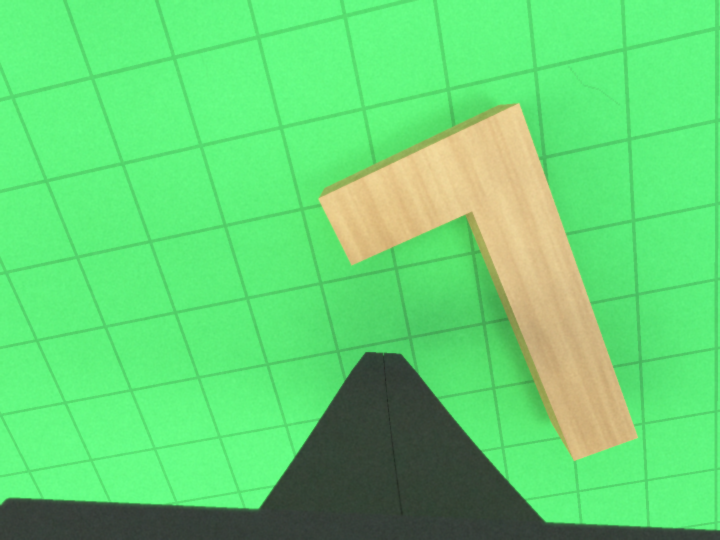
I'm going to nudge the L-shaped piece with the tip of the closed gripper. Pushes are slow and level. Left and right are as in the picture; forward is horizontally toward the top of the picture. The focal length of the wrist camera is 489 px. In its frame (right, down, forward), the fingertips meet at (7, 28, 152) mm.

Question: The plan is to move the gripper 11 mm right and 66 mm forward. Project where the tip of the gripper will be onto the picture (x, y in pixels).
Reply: (426, 137)

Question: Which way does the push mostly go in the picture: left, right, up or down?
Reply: up

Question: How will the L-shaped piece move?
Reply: It slides, and turns clockwise by about 30° (seen from above).
